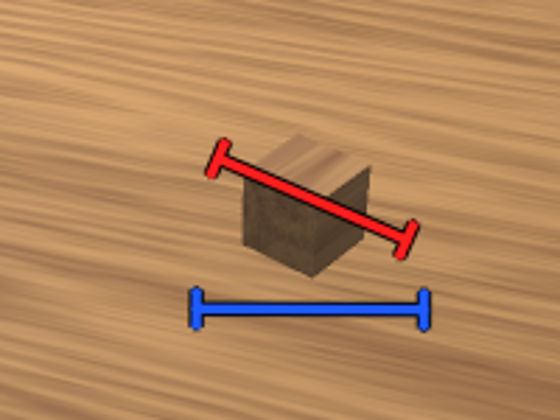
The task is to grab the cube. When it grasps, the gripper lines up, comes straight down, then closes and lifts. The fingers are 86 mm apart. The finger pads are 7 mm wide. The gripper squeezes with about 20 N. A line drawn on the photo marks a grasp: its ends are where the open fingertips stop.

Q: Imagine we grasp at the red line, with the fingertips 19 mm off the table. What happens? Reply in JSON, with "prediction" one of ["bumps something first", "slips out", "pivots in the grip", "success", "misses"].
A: {"prediction": "success"}
